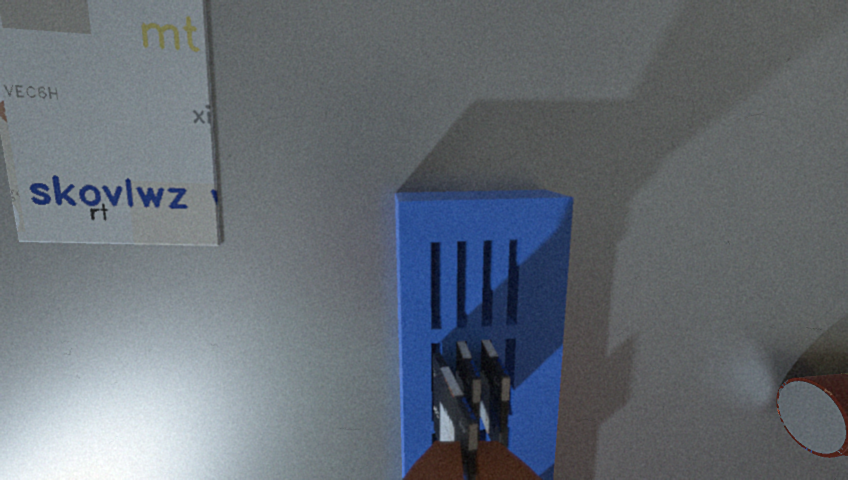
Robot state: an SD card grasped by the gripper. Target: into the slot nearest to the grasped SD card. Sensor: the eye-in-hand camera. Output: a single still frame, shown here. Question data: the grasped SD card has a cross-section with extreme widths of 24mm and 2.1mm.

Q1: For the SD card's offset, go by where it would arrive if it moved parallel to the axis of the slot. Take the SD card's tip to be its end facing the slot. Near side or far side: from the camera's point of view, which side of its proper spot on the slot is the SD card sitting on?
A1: Far side

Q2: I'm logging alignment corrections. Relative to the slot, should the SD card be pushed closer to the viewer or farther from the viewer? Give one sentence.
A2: It should be pushed closer to the viewer.

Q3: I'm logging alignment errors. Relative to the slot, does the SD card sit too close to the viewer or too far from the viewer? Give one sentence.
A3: It sits too far from the viewer.

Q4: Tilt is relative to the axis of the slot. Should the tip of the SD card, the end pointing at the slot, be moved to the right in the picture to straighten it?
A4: Yes

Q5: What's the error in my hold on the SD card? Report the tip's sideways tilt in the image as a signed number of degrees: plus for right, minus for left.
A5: -6°

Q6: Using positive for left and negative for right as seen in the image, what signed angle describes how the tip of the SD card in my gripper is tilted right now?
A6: 6°
